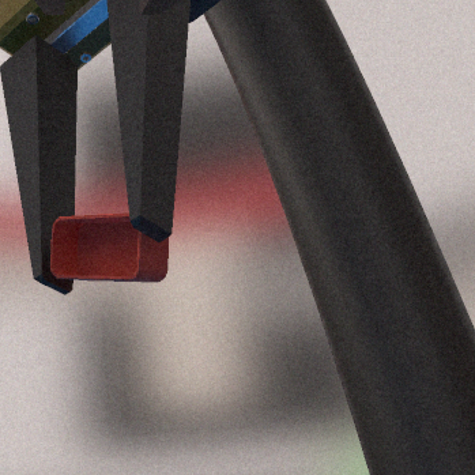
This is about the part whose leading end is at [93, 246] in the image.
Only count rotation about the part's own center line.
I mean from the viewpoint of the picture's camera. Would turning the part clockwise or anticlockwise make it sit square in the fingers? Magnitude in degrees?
Anticlockwise, 24°

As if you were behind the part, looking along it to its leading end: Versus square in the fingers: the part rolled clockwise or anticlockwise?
Anticlockwise

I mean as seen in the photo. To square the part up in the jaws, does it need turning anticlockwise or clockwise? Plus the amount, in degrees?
Anticlockwise, 24°

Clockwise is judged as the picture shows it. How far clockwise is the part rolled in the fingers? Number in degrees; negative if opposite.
24
